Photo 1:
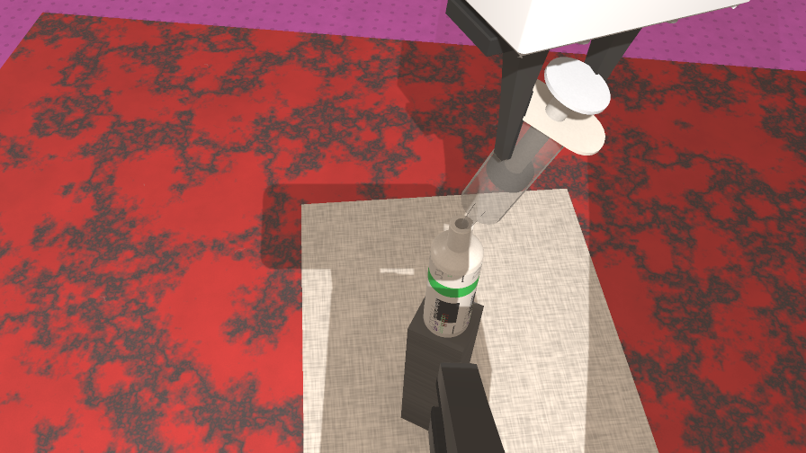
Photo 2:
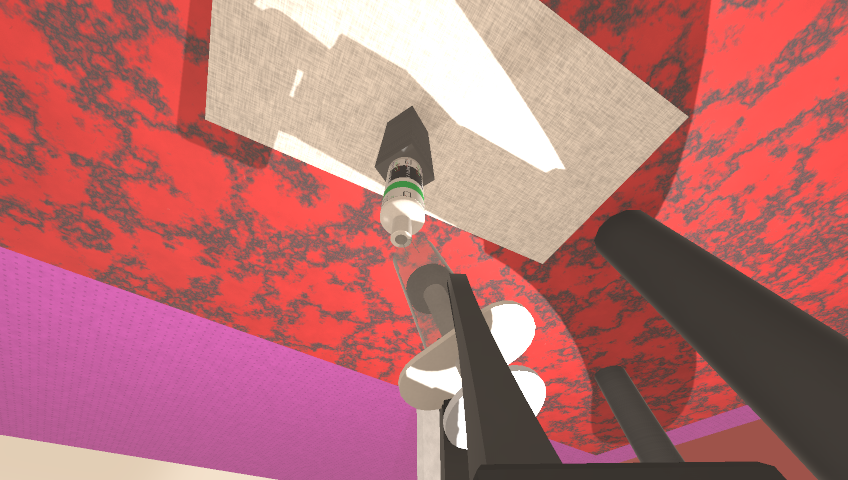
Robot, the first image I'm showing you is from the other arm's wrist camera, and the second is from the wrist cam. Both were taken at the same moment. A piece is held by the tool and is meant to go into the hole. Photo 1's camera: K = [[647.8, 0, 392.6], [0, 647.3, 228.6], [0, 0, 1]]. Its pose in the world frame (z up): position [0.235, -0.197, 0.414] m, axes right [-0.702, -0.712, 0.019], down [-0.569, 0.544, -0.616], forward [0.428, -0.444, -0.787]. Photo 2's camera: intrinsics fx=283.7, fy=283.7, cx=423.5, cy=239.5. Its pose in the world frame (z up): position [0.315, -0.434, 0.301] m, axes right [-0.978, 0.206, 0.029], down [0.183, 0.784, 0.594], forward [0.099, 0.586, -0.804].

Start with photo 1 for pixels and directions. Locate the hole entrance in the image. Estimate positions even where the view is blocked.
(461, 223)
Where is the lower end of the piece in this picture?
(466, 224)
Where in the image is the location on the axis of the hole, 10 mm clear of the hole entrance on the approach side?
(464, 209)
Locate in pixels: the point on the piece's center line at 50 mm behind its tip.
(519, 158)
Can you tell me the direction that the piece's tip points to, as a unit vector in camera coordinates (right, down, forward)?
[-0.32, 0.51, 0.80]
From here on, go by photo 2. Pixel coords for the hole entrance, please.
(401, 239)
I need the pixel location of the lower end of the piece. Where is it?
(407, 242)
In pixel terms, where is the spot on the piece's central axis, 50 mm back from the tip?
(438, 300)
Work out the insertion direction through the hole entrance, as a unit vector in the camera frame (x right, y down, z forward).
[-0.03, -0.59, 0.80]
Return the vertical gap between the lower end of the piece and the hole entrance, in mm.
2.8 mm
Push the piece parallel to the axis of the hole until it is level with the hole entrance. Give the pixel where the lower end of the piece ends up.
(407, 239)
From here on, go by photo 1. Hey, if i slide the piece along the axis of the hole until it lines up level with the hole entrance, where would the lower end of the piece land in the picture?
(465, 228)
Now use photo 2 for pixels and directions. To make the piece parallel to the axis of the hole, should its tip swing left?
no
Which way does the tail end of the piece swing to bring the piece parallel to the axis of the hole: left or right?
left
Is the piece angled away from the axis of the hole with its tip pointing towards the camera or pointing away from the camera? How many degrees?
away, 13°
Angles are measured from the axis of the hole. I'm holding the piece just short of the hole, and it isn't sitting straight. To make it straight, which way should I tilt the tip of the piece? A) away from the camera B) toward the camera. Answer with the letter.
B
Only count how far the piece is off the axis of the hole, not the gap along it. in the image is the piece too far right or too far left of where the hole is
too far right
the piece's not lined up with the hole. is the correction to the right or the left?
to the left
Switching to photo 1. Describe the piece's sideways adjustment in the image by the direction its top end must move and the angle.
Left, 18°
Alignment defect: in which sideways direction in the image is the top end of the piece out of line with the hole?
Right
